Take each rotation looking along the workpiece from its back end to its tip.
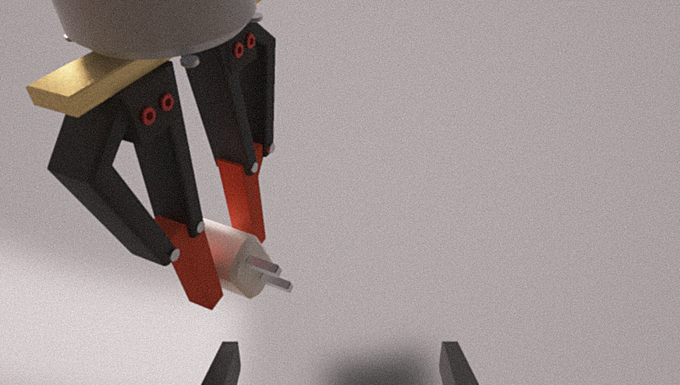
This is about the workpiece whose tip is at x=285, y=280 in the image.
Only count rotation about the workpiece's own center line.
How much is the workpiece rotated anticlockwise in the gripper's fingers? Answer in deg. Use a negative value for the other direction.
-19.9
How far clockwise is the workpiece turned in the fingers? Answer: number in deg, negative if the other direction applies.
19.9
